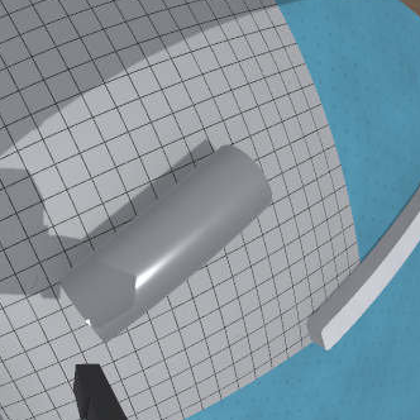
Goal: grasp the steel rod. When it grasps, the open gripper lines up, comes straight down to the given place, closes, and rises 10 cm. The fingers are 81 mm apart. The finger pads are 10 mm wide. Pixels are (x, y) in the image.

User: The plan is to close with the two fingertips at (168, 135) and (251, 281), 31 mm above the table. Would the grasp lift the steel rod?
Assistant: No.
